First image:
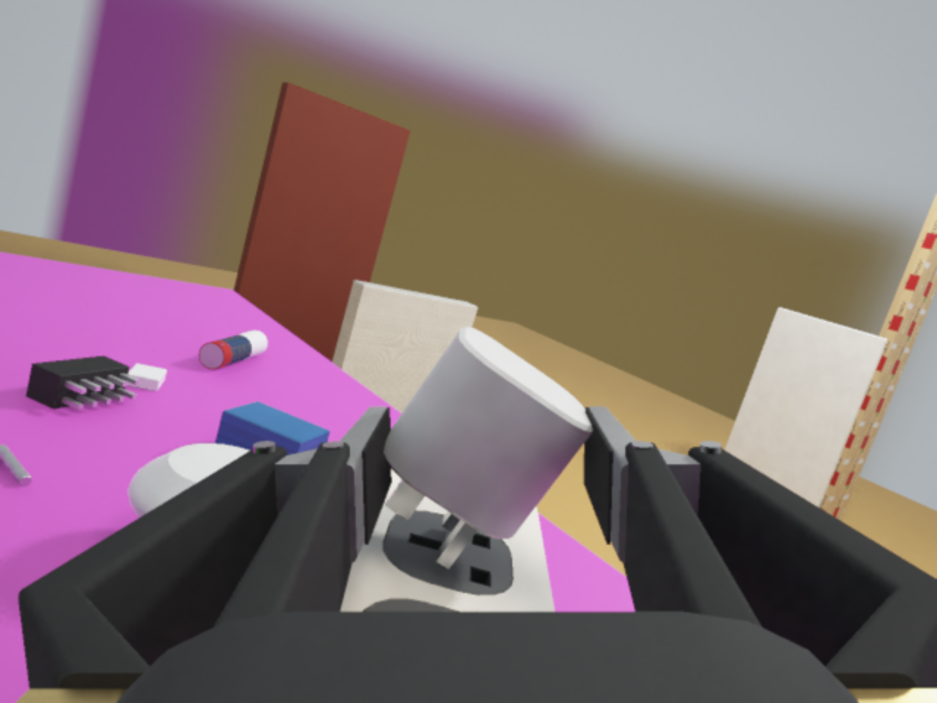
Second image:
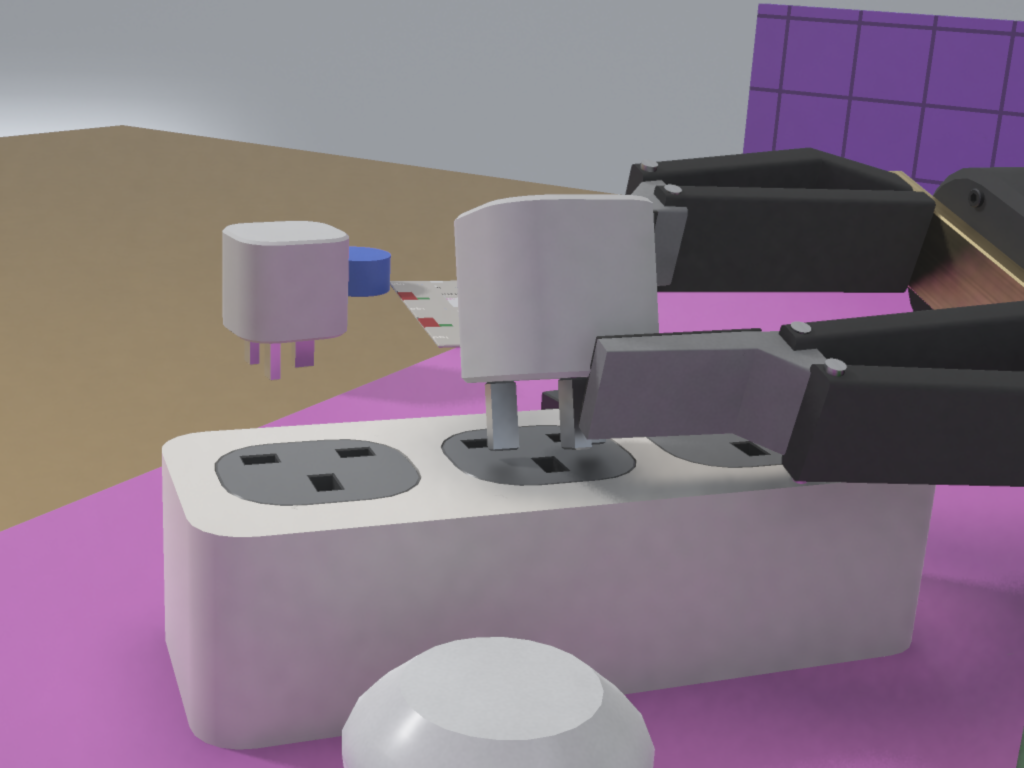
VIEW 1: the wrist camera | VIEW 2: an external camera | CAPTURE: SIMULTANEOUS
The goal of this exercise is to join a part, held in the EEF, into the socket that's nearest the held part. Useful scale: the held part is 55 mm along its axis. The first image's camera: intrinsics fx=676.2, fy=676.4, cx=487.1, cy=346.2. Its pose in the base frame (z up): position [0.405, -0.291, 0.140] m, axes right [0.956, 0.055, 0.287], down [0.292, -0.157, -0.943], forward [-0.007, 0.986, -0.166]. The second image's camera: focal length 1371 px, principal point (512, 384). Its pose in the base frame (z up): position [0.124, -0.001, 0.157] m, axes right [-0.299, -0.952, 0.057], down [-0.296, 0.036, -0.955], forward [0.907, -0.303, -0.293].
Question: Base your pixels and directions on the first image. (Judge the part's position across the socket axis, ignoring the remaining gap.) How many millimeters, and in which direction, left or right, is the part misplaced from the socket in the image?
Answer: 11.0 mm, left
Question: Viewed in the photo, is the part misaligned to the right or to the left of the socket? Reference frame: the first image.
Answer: Left
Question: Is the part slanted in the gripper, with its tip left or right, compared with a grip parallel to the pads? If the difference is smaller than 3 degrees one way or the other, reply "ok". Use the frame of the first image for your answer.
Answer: left
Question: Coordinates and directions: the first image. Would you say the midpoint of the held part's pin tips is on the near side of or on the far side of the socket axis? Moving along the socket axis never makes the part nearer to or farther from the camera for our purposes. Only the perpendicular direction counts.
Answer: near side
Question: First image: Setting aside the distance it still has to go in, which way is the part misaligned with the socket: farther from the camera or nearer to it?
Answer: Nearer
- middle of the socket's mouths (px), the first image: (449, 548)
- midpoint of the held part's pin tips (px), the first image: (417, 525)
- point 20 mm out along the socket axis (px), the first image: (469, 487)
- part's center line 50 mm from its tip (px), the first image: (517, 387)
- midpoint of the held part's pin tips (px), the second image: (563, 448)
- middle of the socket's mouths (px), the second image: (538, 453)
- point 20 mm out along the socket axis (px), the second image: (543, 372)
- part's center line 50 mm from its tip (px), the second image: (552, 229)
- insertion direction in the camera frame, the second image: [-0.06, 0.95, 0.29]
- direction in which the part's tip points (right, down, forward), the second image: [0.05, 1.00, 0.00]
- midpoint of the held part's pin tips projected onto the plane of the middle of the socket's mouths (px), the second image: (561, 469)
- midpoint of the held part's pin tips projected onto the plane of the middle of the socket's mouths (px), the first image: (413, 540)
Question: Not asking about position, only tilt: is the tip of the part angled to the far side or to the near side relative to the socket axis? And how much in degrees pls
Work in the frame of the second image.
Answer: near side, 17 degrees
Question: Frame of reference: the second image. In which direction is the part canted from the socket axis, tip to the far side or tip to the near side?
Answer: near side
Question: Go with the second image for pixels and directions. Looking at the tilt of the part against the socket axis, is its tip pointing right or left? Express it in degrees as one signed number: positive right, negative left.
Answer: 7
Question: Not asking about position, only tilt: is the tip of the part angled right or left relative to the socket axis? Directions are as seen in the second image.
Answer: right
